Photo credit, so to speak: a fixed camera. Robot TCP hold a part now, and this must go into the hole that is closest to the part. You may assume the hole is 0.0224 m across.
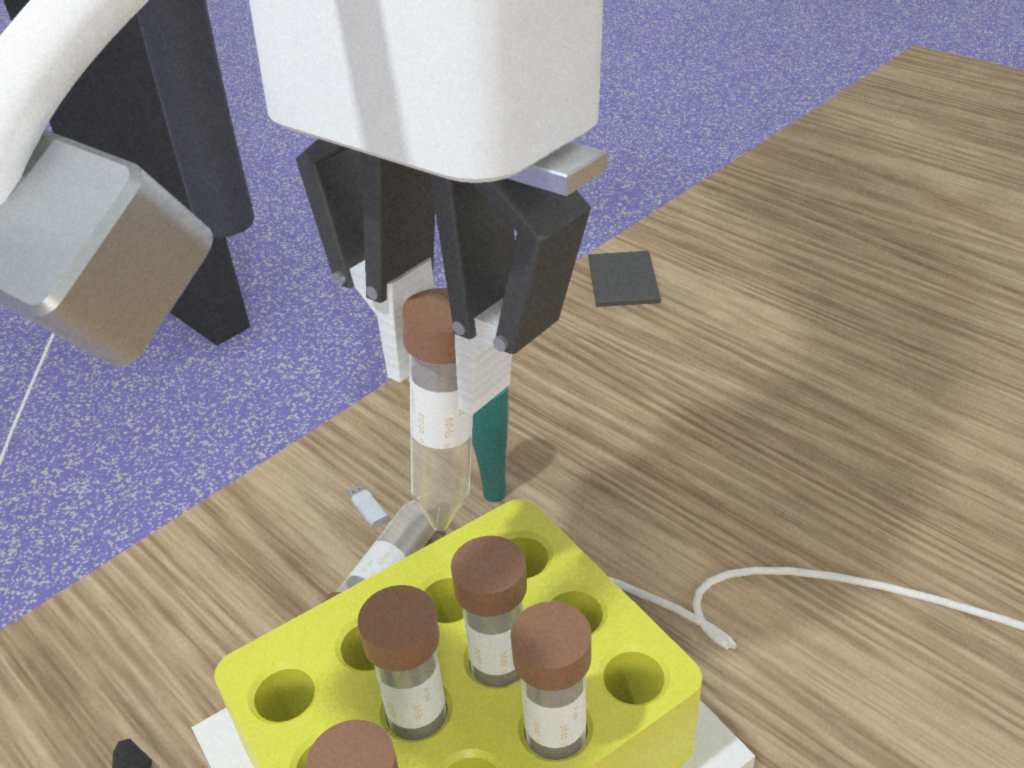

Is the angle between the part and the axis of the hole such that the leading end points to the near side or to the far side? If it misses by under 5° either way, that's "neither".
neither
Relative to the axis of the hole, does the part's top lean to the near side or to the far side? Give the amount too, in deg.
1° to the far side
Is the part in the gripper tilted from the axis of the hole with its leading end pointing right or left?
left
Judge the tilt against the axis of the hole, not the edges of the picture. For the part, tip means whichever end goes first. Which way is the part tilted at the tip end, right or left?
Left
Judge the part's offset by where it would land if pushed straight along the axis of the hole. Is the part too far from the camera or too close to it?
Too far from the camera, by 2 mm.
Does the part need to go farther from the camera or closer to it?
Closer to the camera, by 2 mm.
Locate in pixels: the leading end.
(440, 526)
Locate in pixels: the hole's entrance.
(447, 596)
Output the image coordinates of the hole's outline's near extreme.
(451, 619)
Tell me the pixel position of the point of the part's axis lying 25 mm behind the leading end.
(440, 477)
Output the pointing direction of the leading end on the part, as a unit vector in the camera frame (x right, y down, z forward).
[-0.05, 0.79, 0.61]
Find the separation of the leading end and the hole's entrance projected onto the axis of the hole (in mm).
39
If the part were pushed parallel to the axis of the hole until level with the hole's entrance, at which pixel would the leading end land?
(449, 591)
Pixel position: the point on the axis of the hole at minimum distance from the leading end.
(437, 531)
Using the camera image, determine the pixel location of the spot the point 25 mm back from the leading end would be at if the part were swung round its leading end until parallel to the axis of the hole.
(432, 479)
